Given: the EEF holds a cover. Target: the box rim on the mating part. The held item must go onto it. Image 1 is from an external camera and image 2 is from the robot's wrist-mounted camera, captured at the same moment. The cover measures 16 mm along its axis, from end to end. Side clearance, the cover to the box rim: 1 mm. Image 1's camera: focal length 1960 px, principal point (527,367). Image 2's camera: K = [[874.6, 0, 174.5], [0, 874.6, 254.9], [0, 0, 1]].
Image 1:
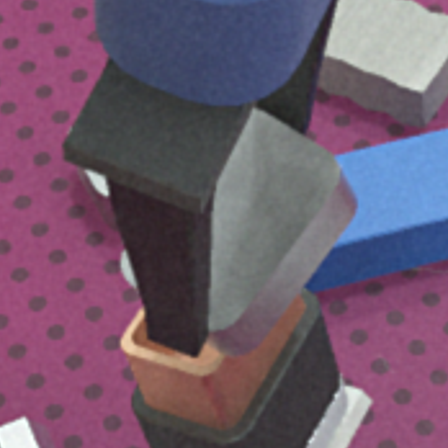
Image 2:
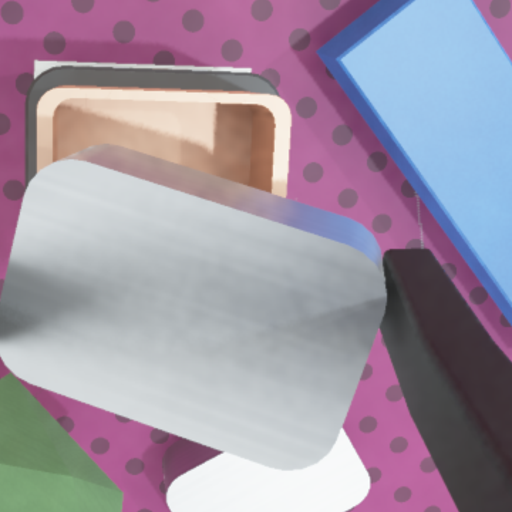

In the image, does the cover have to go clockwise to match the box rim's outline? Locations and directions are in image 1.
No.
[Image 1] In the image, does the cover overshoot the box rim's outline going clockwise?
Yes.
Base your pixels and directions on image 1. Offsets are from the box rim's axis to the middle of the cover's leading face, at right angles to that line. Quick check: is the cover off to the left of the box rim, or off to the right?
It's off to the right.
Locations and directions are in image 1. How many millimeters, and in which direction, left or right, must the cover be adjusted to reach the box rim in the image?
13.1 mm, left
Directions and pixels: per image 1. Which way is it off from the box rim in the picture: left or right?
Right
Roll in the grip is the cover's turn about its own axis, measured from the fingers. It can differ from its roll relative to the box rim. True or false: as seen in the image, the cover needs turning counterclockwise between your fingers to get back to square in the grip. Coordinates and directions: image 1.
True
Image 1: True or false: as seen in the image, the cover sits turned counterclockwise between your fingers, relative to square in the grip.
False
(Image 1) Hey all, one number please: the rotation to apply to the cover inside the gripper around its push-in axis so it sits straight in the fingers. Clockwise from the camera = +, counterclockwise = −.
-17°
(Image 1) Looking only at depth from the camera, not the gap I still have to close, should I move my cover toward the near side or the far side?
Toward the far side.
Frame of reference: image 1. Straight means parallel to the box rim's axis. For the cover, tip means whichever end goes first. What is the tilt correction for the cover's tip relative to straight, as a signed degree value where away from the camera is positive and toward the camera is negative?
-14°
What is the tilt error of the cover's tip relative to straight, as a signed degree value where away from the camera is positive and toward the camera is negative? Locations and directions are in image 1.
+14°
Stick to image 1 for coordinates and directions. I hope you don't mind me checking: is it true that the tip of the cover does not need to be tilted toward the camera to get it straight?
No
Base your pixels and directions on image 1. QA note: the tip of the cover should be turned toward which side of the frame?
Left
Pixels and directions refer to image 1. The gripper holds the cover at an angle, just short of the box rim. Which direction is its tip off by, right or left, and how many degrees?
Right, 9 degrees
